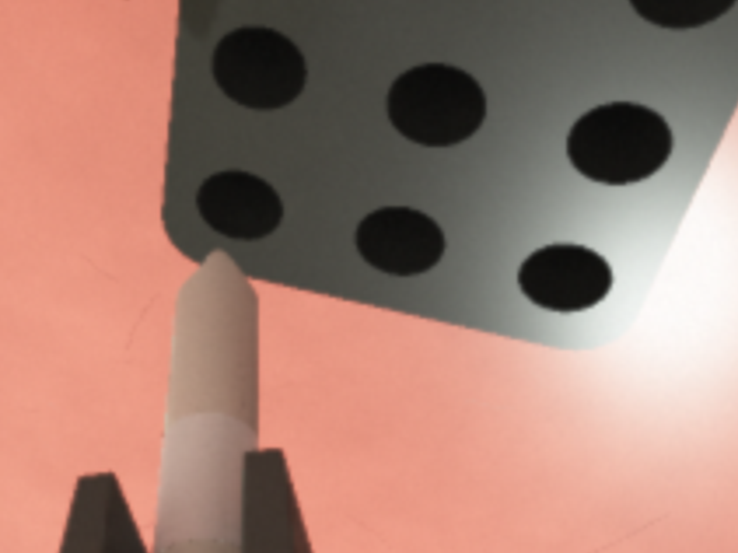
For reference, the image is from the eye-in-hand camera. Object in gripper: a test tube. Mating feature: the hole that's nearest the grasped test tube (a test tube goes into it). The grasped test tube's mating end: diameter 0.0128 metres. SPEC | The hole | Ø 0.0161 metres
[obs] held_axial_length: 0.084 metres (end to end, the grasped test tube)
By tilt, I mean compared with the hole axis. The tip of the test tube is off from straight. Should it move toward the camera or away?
toward
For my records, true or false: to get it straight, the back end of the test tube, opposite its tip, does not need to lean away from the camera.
False
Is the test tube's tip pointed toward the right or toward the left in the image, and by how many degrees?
Toward the left, 10°
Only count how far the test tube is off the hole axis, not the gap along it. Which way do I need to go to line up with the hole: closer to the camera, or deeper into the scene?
Deeper into the scene.
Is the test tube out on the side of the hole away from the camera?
No
